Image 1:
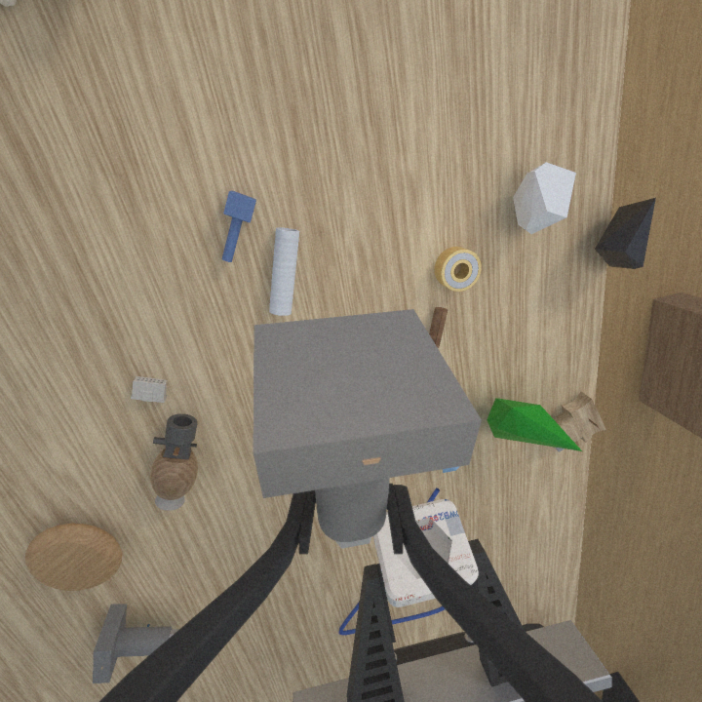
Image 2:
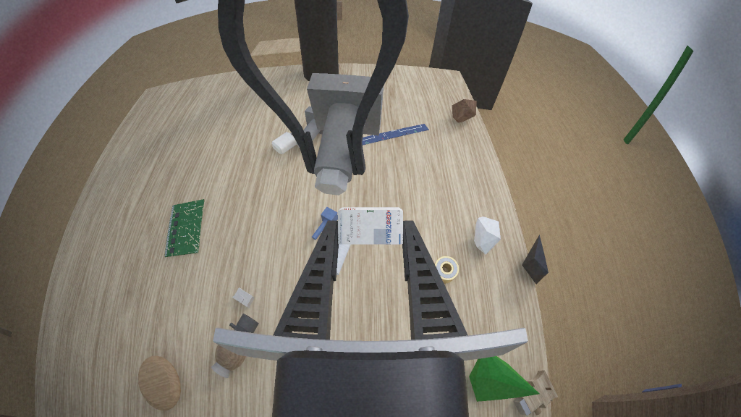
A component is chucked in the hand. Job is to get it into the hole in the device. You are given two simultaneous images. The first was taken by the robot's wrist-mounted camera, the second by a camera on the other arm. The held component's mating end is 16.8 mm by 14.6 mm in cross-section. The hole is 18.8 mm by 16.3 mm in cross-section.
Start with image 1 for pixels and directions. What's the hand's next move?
Swing the component's back end 4° left and 15° down in the image, pivoting on its tip. Shift the component 22.2 mm right and 4.4 mm down in the image. Then push it straight in.
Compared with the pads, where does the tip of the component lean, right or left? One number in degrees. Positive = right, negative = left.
0
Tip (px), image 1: [350, 524]
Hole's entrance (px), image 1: [423, 547]
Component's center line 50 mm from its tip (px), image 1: [350, 406]
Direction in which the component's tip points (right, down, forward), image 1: [0.00, 0.80, 0.60]
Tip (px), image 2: [330, 189]
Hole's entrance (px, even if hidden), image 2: [370, 209]
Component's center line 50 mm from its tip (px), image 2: [346, 112]
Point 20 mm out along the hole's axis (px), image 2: [370, 168]
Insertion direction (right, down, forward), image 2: [0.00, 1.00, -0.08]
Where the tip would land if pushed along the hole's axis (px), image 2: [329, 210]
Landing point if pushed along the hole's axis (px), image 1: [353, 533]
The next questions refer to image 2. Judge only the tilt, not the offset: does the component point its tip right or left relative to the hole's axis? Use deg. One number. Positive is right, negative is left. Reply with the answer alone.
-8
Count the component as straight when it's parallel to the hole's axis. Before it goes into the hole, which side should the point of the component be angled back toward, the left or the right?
It should be angled back toward the right.
